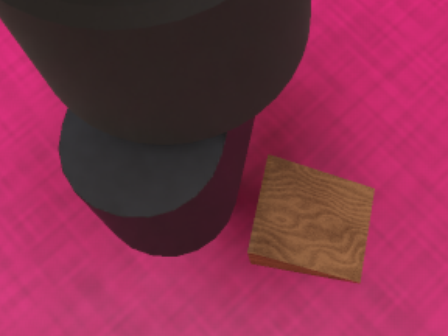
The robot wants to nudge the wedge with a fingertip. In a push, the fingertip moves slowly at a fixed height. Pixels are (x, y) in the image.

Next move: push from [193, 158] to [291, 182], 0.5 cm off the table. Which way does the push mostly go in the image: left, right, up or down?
right

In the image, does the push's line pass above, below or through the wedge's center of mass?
Above it

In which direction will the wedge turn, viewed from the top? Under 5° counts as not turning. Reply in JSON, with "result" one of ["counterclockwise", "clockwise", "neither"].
{"result": "clockwise"}
